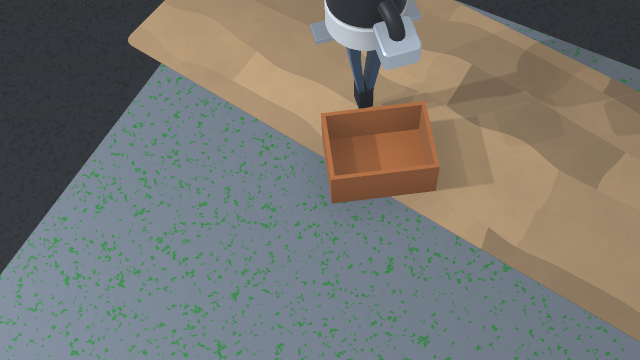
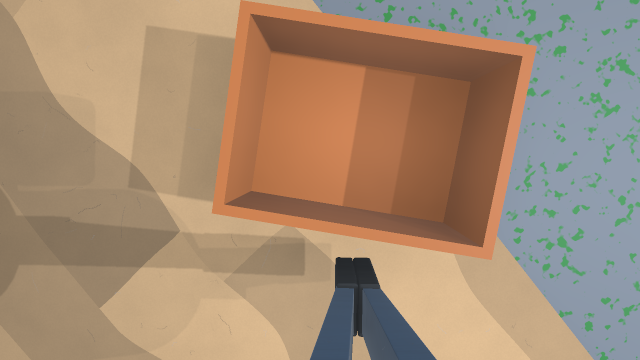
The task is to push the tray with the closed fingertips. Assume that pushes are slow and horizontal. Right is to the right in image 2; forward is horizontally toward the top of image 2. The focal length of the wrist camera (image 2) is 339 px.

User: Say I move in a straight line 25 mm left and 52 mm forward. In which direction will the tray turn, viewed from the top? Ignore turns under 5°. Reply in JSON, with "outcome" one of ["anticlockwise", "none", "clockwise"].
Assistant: {"outcome": "clockwise"}
